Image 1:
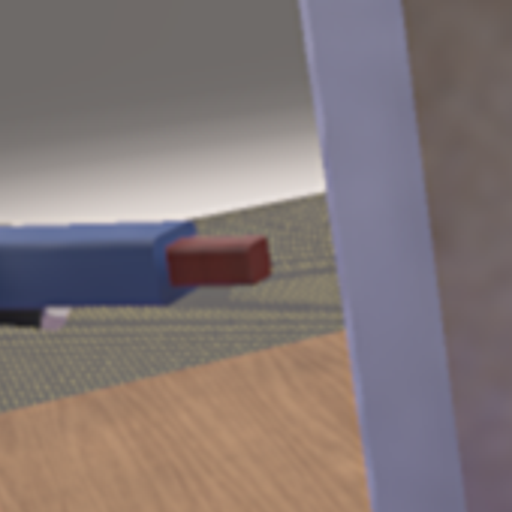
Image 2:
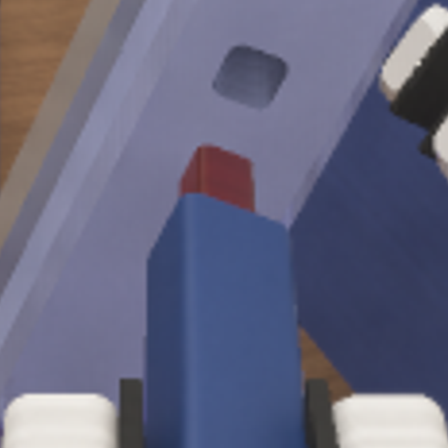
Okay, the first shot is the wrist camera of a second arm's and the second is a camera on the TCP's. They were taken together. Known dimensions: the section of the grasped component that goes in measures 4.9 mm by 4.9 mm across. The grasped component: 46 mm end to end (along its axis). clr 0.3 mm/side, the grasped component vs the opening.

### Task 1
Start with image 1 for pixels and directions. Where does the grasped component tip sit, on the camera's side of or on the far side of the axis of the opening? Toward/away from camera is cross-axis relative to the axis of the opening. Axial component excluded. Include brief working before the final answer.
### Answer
Image 1: tip at (260, 260), opening at (374, 255)
Image 2: tip at (216, 173), opening at (250, 77)
Let g be the gap along the axis, d the offset away from image 1's camera, and s the offset downward in image 1
s ≈ 0.3 mm
In image 1 it looks 12.3 mm out along the axis: 0.91 g - 0.42 d = 12.3
In image 2 it looks -3.2 mm across the axis (right is positive): -0.98 d - 0.2 s = -3.2
Solving: g = 15.0 mm, d = 3.2 mm
Answer: Far side
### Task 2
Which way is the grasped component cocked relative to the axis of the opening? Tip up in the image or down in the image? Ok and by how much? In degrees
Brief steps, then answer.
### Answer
Tip at (260, 260)
30 mm back along its center line: (26, 266)
If it were straight, that would be at (26, 266)
The difference has a component of 0.0 px up in the image
At about 8.71 px/mm, that's 0.0 / 8.71 = 0.0 mm
Its rear end leans asin(0.0 / 30) = 0° that way
Answer: 0 degrees
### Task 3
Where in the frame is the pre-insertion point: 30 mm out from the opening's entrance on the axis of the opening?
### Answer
(125, 261)
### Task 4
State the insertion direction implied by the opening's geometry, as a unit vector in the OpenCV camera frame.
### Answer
[0.96, -0.04, -0.27]
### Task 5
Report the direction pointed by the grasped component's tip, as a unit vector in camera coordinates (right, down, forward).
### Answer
[0.96, -0.04, -0.27]
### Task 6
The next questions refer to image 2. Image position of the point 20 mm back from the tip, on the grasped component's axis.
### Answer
(221, 330)
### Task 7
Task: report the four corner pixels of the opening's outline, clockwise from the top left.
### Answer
(234, 40), (293, 62), (266, 113), (207, 91)
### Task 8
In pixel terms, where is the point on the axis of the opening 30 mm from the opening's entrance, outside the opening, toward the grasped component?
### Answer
(263, 288)
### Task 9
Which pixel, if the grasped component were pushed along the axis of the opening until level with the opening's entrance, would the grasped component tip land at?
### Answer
(213, 75)
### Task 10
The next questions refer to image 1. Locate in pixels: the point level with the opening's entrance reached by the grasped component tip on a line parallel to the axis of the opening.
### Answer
(387, 257)
